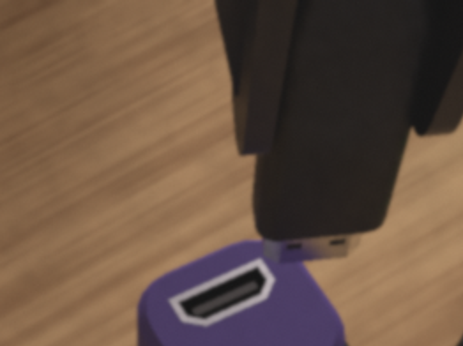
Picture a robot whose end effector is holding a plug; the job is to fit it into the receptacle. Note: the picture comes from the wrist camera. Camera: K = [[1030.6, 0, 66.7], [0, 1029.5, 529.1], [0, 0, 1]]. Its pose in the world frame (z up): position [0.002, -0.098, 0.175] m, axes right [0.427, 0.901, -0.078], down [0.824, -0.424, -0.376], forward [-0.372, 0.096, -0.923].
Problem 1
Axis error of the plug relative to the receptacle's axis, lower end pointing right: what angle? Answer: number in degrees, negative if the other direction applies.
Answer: 1
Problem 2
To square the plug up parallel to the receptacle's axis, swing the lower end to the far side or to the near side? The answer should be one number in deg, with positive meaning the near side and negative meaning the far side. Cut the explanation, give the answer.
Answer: 2
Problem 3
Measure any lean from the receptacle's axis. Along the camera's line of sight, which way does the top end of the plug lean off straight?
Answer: Toward the camera
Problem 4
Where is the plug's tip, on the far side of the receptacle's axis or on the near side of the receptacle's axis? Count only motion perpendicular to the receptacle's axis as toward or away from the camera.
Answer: far side
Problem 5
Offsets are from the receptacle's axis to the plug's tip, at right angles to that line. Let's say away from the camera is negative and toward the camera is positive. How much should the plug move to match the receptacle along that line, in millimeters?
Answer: +2.6 mm
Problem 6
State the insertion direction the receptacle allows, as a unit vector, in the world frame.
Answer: [0.00, 0.00, -1.00]
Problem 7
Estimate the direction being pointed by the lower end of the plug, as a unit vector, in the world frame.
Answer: [-0.01, 0.04, -1.00]
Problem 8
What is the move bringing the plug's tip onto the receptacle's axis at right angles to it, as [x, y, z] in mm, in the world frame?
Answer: [-4.9, -10.8, 0.0]
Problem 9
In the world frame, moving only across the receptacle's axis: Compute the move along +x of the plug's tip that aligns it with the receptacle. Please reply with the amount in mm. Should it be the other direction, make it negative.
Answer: -4.9
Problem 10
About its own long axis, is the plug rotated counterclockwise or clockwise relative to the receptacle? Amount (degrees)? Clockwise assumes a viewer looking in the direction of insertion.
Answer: 23° clockwise
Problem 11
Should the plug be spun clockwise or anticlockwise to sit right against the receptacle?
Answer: anticlockwise
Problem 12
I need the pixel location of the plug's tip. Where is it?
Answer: (310, 249)
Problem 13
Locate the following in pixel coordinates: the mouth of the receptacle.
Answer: (225, 295)
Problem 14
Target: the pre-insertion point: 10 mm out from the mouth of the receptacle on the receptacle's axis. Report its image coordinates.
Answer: (229, 256)
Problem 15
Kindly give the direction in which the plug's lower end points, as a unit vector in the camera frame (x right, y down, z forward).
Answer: [0.11, 0.35, 0.93]
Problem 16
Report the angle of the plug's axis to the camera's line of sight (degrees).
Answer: 36
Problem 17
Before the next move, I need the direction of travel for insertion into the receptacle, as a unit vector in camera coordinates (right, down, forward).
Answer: [0.08, 0.38, 0.92]
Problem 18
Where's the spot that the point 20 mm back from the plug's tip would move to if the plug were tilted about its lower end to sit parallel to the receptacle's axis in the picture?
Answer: (331, 153)
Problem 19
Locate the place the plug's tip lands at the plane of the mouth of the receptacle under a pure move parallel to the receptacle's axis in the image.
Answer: (301, 291)
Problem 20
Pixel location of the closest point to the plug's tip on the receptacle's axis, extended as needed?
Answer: (229, 254)
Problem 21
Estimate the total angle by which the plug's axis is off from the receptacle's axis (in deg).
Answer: 2
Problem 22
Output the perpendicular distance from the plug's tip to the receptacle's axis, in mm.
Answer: 11.9
